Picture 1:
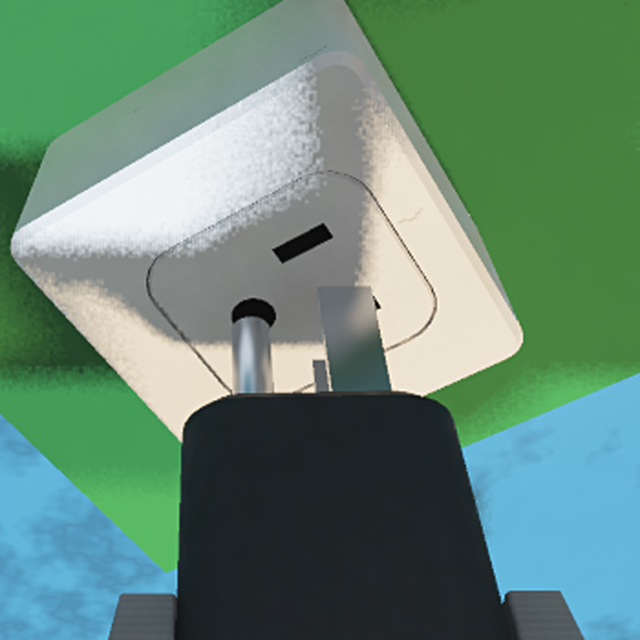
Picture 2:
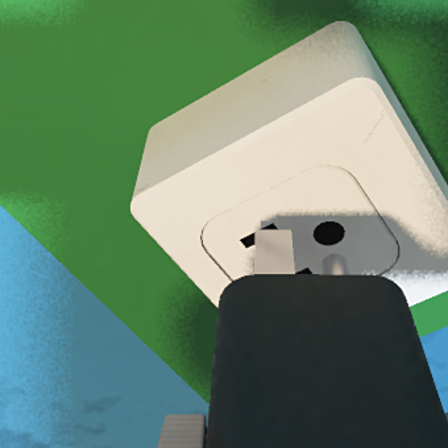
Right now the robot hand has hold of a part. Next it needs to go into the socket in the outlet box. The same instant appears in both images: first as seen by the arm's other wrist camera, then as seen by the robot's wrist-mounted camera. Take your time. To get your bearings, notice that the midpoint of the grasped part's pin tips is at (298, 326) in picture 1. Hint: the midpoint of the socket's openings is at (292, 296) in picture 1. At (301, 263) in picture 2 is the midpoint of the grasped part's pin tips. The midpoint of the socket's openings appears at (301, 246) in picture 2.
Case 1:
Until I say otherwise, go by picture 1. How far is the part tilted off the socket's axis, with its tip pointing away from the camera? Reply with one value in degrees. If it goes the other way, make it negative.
-8
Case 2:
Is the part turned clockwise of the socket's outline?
Yes.
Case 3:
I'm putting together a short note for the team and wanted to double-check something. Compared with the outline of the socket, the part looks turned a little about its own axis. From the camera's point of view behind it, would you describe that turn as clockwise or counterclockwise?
Clockwise
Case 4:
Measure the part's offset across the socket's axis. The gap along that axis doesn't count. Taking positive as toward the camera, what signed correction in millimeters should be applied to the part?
+0.8 mm
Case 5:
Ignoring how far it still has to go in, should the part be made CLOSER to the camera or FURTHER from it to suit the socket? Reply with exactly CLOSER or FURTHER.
CLOSER
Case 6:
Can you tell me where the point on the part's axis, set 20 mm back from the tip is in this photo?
(312, 465)
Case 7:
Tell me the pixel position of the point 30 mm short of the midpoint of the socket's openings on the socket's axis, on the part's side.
(310, 480)
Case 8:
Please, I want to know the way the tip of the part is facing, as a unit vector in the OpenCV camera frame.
[-0.02, -0.62, 0.79]
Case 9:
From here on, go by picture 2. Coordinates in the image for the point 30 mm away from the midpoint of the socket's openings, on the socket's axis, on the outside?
(316, 384)
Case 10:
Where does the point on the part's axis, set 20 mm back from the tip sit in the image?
(309, 341)
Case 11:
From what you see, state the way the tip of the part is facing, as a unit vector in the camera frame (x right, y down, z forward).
[0.01, -0.40, 0.92]
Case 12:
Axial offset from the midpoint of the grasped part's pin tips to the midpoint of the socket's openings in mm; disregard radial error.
5.2 mm
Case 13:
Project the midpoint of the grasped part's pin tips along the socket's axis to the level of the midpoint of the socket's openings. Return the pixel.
(299, 243)
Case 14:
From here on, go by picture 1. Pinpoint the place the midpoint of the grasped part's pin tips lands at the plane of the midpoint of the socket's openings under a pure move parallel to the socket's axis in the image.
(295, 301)
